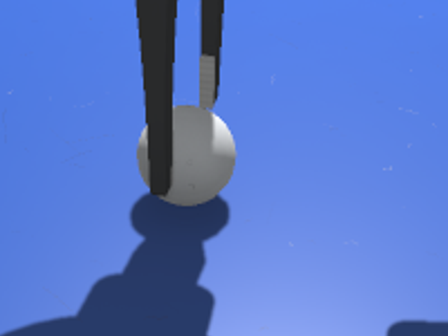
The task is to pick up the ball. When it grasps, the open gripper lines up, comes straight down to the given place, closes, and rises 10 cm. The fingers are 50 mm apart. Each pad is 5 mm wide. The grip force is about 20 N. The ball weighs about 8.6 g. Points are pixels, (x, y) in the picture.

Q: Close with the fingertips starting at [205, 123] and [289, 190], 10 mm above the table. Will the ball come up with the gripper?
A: No.
